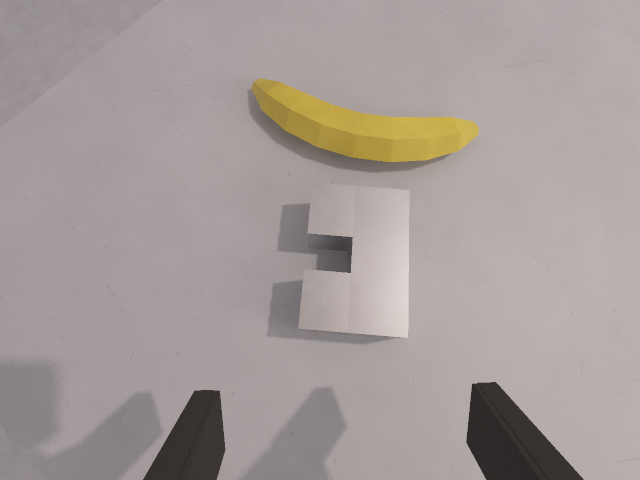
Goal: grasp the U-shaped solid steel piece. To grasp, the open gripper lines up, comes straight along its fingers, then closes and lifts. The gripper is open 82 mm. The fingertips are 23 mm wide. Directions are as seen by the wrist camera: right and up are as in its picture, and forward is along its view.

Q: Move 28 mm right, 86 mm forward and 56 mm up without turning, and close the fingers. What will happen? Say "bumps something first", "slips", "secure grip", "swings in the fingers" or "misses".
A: bumps something first

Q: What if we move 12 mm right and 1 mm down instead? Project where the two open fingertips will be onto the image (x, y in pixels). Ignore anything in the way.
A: (258, 423) and (503, 416)

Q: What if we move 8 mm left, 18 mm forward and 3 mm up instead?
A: (215, 389) and (429, 383)

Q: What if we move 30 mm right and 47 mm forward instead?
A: (314, 367) and (488, 363)
